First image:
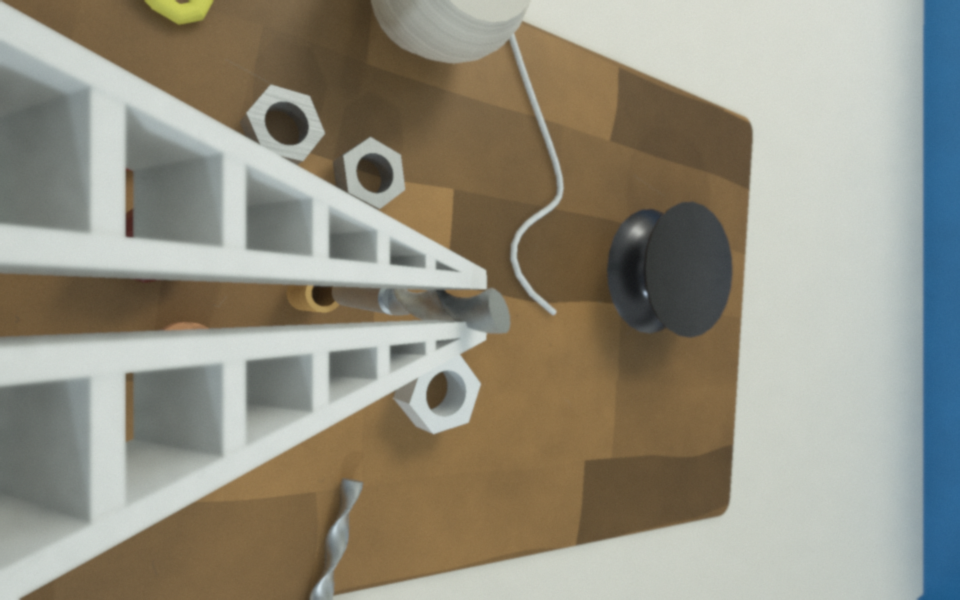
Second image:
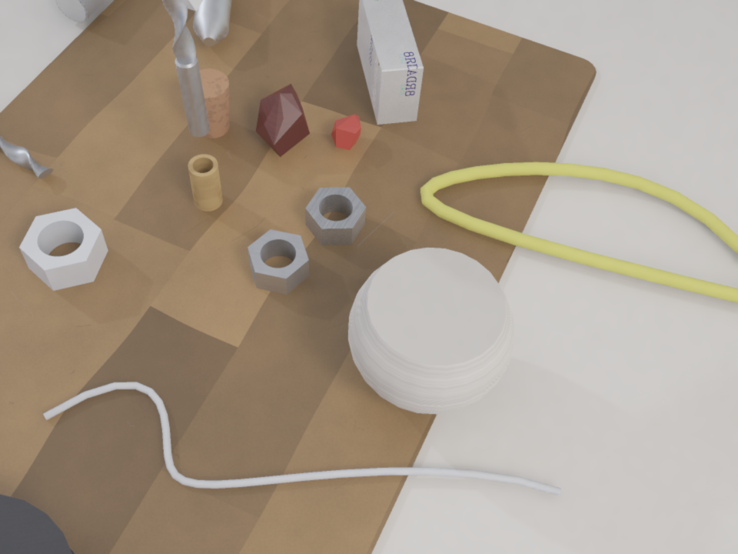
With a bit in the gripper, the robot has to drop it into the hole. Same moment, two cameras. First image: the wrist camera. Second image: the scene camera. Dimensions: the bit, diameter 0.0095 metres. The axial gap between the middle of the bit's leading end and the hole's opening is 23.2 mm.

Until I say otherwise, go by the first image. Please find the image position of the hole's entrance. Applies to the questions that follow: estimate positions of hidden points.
(324, 293)
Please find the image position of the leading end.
(344, 291)
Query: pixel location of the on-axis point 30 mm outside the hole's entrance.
(353, 293)
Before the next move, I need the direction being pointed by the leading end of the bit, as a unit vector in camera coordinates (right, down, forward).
[-0.53, -0.06, 0.85]
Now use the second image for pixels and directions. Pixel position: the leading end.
(199, 131)
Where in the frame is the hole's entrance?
(203, 165)
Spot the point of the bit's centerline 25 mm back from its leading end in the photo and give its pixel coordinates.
(191, 89)
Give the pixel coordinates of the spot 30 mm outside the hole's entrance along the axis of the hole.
(196, 120)
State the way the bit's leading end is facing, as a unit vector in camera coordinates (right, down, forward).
[-0.02, 0.59, 0.81]
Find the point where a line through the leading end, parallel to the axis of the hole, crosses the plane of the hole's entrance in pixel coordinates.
(204, 164)
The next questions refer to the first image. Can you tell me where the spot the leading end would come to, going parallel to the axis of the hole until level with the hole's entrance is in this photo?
(323, 291)
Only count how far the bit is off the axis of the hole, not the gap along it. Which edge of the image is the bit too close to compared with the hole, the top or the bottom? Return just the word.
top
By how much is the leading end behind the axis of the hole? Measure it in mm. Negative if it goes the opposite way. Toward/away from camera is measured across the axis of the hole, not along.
-0.6
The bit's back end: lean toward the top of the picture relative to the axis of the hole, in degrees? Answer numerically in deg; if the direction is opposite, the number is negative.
-2
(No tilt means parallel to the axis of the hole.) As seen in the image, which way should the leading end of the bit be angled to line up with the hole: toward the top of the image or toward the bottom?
bottom
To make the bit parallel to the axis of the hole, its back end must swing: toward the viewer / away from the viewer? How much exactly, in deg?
1 degree away
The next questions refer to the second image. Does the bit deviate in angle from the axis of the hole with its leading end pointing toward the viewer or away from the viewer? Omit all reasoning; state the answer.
toward
